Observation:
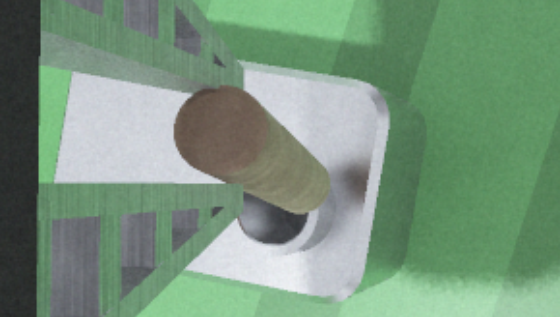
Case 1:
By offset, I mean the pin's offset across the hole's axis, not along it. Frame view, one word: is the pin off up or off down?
up

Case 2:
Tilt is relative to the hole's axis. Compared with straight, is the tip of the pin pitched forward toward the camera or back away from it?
The tip is pitched back away from the camera.

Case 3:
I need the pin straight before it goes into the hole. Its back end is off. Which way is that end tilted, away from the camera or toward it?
Toward the camera.

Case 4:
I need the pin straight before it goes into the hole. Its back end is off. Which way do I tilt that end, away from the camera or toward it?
Away from the camera.

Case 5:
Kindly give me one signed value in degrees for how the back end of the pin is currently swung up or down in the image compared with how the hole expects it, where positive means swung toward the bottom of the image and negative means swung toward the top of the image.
-7°

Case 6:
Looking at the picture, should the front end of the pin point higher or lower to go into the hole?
higher

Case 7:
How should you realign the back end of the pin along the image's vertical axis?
Tilt it down

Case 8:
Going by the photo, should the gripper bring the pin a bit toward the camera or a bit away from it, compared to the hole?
A bit away from the camera, 7.1 mm.

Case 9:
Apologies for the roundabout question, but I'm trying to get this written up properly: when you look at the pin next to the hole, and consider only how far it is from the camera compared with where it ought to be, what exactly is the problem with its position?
It's too close to the camera

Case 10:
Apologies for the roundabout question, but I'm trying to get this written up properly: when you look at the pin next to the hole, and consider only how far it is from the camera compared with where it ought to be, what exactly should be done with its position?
Move it farther from the camera
